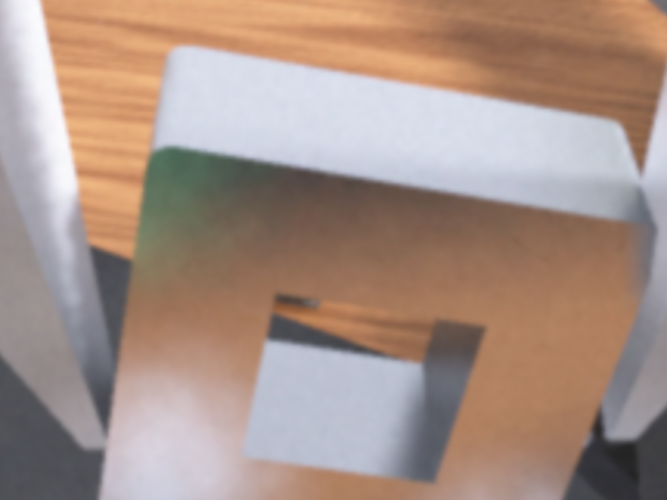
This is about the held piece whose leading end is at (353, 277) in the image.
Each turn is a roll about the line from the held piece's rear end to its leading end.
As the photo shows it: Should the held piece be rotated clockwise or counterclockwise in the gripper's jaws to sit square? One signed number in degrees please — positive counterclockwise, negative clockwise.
12
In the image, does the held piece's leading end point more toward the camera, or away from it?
away
